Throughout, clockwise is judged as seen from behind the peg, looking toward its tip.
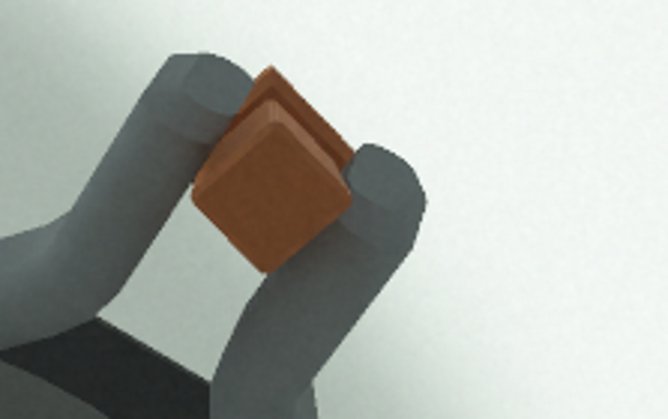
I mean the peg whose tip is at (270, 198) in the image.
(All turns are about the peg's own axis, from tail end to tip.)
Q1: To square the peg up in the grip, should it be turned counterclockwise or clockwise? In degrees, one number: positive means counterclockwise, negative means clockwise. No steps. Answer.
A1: -16
